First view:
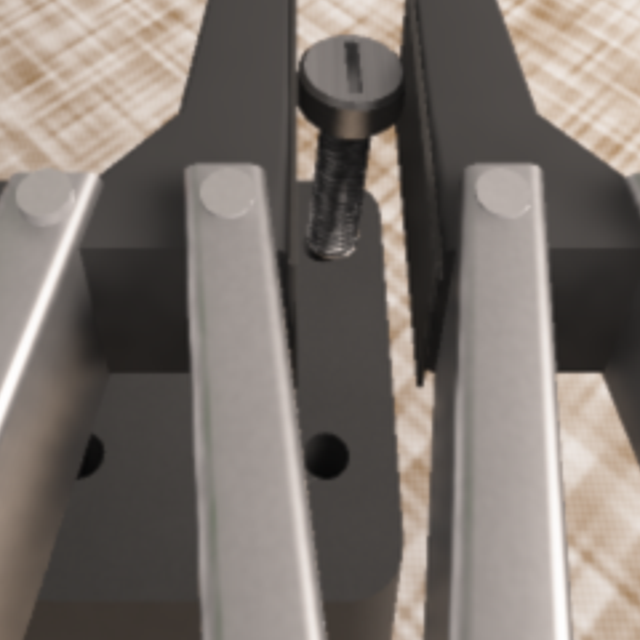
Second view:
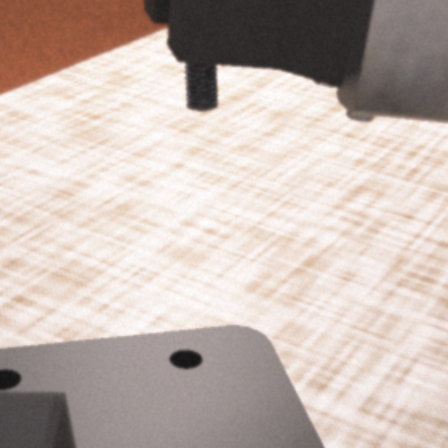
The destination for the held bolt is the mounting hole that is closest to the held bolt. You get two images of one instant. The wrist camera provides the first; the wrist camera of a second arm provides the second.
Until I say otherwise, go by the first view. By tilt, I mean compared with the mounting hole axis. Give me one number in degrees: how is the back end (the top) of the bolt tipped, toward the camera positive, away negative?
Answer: -4°
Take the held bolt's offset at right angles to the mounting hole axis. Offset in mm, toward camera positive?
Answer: 1.2 mm
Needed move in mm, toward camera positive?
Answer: -1.2 mm
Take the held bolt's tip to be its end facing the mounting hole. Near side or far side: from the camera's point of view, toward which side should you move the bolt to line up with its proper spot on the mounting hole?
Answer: Far side
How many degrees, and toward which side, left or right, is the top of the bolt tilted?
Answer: 4 degrees, right
